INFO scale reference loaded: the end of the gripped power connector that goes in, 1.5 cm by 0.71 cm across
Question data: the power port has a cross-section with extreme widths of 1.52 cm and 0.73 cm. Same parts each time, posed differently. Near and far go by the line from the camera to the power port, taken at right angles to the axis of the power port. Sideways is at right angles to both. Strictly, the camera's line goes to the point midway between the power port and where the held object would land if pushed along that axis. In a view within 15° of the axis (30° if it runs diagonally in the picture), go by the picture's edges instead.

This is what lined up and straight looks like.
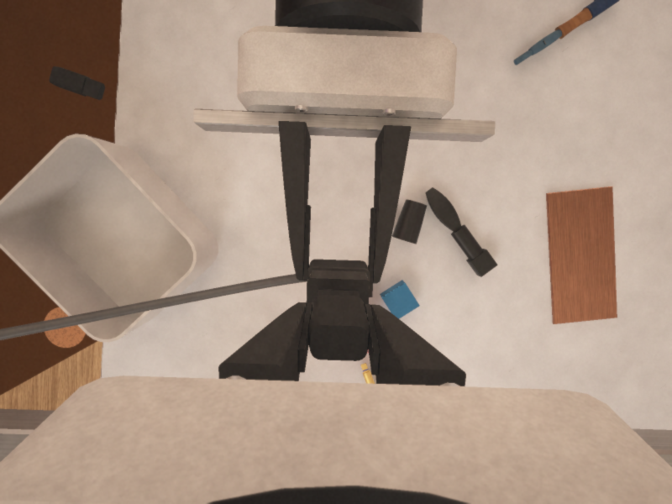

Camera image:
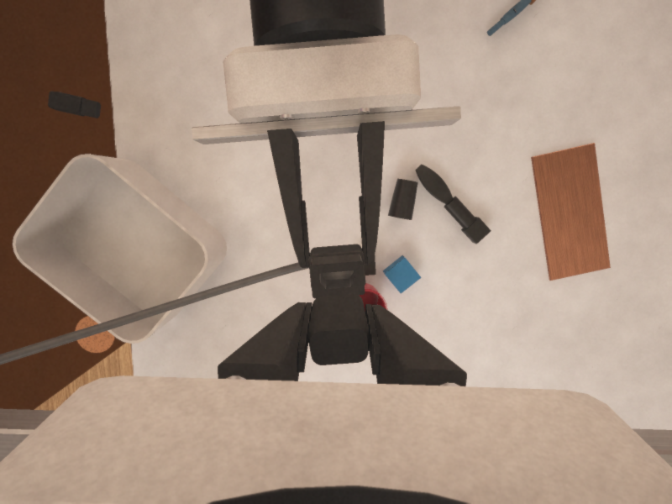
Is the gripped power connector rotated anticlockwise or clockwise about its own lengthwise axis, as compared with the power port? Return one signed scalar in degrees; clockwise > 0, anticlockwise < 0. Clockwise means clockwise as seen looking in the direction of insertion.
0
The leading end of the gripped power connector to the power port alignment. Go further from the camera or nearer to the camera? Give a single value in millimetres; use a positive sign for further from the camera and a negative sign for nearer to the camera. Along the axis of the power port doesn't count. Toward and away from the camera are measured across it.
0
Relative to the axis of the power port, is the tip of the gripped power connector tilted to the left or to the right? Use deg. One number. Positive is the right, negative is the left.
0
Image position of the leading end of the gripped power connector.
[338, 297]
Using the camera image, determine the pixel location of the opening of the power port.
[337, 280]

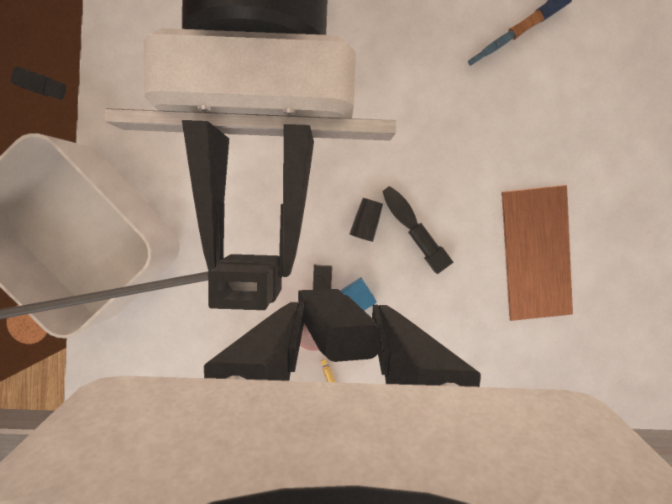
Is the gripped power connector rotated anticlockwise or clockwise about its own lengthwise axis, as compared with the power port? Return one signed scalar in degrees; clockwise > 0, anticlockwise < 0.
0
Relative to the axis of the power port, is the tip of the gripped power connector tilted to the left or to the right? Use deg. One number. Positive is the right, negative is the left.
-14
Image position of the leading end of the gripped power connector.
[318, 298]
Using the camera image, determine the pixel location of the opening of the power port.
[237, 290]

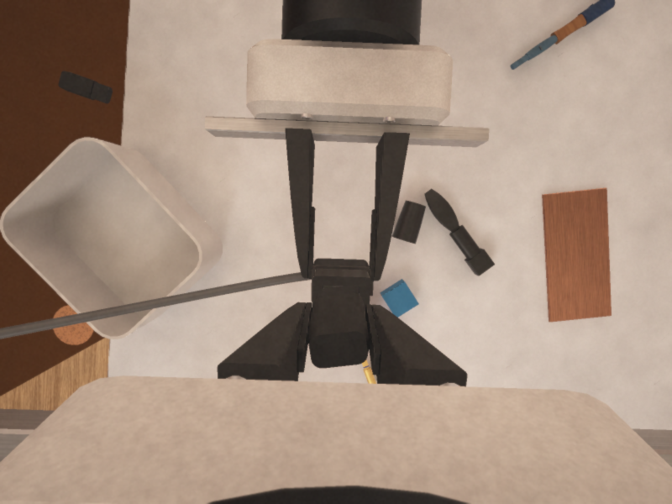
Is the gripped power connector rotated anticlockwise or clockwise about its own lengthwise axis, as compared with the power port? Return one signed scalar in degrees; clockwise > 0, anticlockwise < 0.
-9
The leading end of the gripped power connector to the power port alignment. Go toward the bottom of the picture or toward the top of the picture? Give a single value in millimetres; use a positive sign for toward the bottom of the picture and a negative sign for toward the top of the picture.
3
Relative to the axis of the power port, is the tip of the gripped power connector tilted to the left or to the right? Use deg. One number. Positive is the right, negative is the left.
0
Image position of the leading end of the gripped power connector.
[338, 295]
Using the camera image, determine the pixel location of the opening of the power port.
[341, 294]

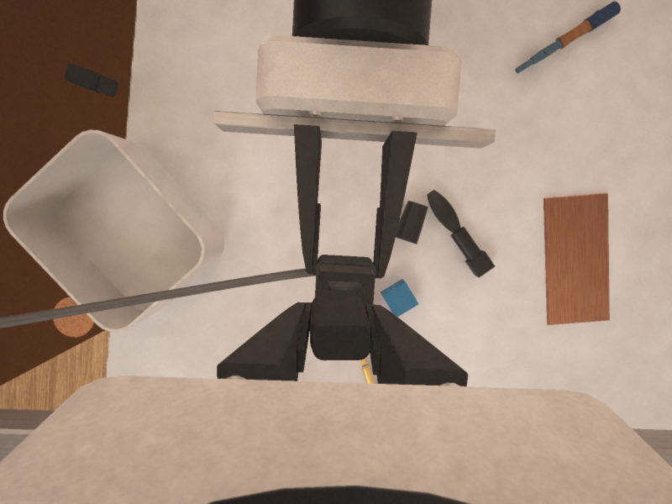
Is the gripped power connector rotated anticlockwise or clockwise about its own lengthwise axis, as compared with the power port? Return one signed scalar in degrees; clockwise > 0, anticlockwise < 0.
-3
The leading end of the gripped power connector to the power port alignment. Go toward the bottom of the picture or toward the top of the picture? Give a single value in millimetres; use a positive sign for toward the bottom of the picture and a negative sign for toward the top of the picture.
0
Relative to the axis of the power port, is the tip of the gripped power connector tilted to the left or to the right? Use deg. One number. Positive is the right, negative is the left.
-2
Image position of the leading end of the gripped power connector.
[335, 299]
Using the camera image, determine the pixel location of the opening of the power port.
[345, 290]
